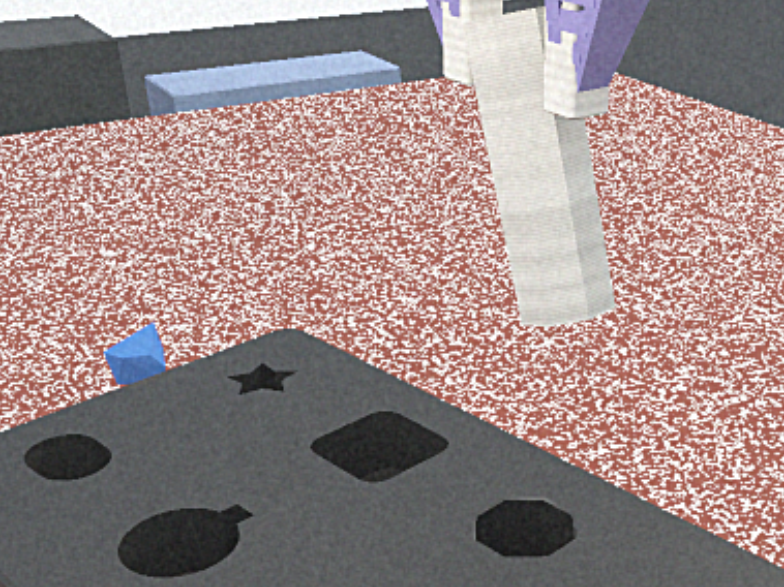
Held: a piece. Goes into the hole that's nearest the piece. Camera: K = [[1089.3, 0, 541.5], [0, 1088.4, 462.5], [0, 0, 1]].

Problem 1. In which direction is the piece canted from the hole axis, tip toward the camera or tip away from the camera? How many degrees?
Toward, 10 deg
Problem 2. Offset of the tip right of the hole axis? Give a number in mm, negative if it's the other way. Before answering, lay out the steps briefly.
Tip at (567, 311), hole at (524, 525)
Gap along the axis ≈ 43.9 mm
Pushed straight in, it lands at (562, 503)
Its miss has a component of 37.0 px right
Scale that way ≈ 4.84 px/mm
Offset = 37.0 / 4.84 = 7.6 mm
So: 7.6
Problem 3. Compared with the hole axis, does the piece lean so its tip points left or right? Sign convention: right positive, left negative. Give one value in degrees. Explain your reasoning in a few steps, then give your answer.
Tip at (567, 311)
50 mm back along its center line: (517, 30)
If it were straight, that would be at (576, 30)
The difference has a component of 59.3 px left
At about 5.97 px/mm, that's 59.3 / 5.97 = 9.9 mm
Its upper end leans asin(9.9 / 50) = 11° that way, so its tip points right
So: 11
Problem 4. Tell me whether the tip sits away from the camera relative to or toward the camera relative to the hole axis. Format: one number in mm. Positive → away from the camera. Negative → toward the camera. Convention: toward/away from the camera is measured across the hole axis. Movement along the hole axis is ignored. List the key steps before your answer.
Tip at (567, 311), hole at (524, 525)
Gap along the axis ≈ 43.9 mm
Pushed straight in, it lands at (562, 503)
Its miss has a component of 22.3 px away from the camera
Scale that way ≈ 2.77 px/mm
Offset = 22.3 / 2.77 = 8.1 mm
So: 8.1
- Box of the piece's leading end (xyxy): [522, 297, 615, 326]
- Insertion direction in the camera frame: [-0.01, 0.85, 0.53]
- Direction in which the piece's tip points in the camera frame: [0.18, 0.91, 0.37]
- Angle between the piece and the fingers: 15 deg
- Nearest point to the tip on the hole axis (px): (526, 329)
